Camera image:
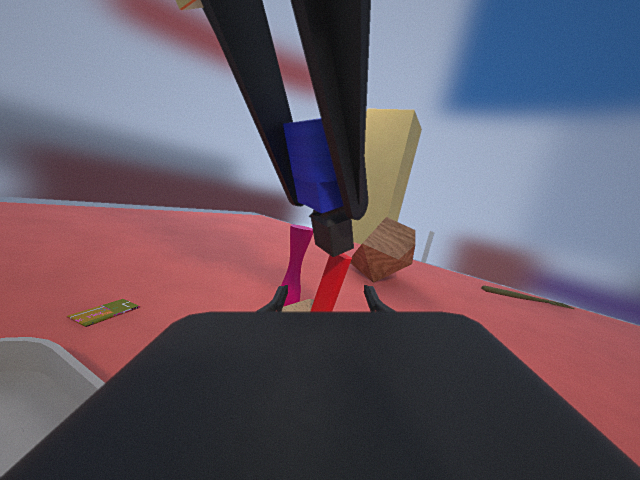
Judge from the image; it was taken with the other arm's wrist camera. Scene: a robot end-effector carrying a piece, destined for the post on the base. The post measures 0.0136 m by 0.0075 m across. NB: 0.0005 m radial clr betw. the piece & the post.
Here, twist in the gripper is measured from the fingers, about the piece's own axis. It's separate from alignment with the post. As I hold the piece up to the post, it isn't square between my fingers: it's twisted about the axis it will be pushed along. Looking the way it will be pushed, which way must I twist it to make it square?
Counterclockwise

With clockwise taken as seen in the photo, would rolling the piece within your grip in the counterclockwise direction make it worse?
No

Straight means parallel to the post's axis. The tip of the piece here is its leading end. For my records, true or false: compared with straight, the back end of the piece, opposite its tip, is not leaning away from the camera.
True

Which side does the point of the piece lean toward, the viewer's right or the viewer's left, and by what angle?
The viewer's right, 23°

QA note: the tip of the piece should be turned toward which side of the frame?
Left

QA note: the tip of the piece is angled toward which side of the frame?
Right

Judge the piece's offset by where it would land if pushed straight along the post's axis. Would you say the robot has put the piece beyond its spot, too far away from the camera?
No

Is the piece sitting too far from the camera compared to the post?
No

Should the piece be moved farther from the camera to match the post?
Yes

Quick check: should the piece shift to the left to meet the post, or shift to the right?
It should shift to the right.

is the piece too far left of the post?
yes

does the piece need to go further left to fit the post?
no

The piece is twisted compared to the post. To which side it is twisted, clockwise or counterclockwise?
Clockwise

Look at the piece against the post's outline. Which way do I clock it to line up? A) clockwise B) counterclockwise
B

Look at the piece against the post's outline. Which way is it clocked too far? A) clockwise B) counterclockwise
A
